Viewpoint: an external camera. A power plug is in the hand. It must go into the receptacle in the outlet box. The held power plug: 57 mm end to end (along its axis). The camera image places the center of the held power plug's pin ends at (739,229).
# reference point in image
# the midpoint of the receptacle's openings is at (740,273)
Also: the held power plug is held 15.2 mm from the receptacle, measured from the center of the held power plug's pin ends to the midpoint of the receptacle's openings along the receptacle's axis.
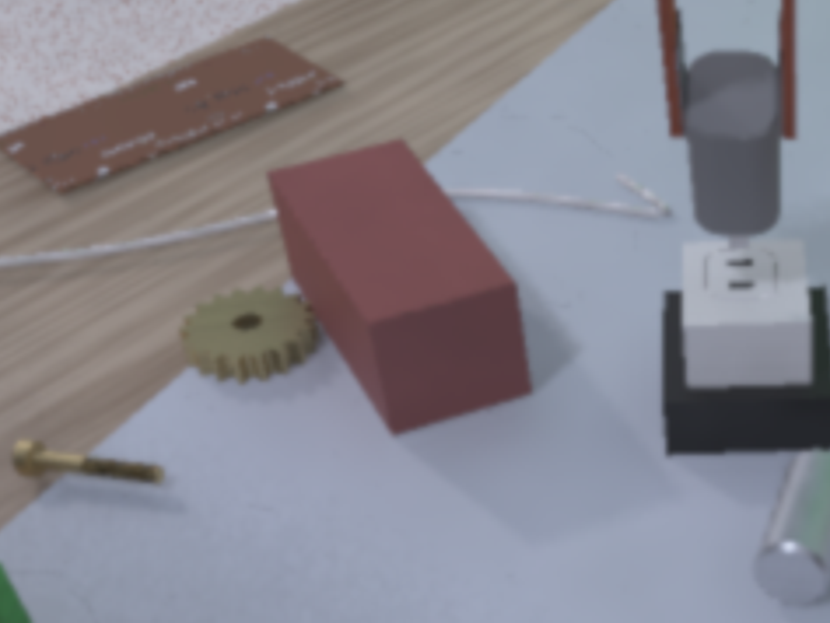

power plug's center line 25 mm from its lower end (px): (736,172)
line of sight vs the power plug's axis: 38 degrees
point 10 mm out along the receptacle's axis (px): (739,244)
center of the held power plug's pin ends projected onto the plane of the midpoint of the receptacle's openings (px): (741,274)
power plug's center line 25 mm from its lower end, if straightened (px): (736,150)
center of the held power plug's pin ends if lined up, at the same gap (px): (739,228)
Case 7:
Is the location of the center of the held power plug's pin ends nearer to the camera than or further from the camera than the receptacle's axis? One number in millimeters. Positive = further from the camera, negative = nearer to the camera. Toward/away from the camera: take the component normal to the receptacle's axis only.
-0.1
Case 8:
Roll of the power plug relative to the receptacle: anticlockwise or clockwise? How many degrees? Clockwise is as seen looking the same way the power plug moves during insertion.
Can't tell exactly from this view: somewhere between 20 degrees clockwise and 13 degrees anticlockwise. I'd look again from closer, or from another side.
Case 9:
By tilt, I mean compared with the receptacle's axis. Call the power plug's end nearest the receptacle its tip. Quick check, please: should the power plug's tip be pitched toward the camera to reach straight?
Yes
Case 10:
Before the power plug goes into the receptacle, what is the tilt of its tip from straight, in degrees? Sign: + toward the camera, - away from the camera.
-22°
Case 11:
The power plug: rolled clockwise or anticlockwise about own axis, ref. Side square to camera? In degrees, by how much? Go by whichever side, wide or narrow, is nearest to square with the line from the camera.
Unclear from this view: probably between 16 degrees clockwise and 17 degrees anticlockwise. A closer look or another angle would help.
